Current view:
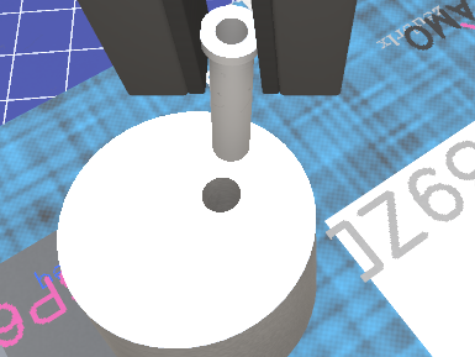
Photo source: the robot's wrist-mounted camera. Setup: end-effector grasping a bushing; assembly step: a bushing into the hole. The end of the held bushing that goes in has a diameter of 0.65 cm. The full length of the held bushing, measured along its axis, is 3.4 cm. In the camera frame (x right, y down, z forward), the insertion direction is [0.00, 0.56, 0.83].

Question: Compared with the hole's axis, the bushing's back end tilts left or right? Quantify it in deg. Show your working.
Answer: Tip at [231, 145]
30 mm back along its center line: [231, 47]
If it were straight, that would be at [211, 37]
The difference has a component of 17.4 px right
At about 7.05 px/mm, that's 17.4 / 7.05 = 2.5 mm
Its back end leans asin(2.5 / 30) = 5° that way, so its tip points left
So: Right, 5 deg
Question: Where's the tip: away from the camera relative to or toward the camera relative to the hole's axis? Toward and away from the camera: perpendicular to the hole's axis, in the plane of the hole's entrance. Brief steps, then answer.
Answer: Tip at [231, 145], hole at [221, 194]
Gap along the axis ≈ 3.4 mm
Pushed straight in, it lands at [232, 154]
Its miss has a component of 36.6 px away from the camera
Scale that way ≈ 5.0 px/mm
Offset = 36.6 / 5.0 = 7.3 mm
So: Away
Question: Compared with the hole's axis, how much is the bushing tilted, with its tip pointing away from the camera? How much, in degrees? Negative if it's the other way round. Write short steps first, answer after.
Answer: If it were straight, the bushing would be seen about 31° from end-on
It's seen about 27° from end-on
Its back end leans 31 - 27 = 4° toward the camera, so its tip points away from the camera
So: 4
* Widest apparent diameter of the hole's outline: 40 px
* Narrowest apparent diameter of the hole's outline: 35 px
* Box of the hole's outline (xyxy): [201, 177, 241, 212]
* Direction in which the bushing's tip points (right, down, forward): [-0.10, 0.51, 0.85]
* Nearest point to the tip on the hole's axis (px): [219, 185]
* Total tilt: 6 deg
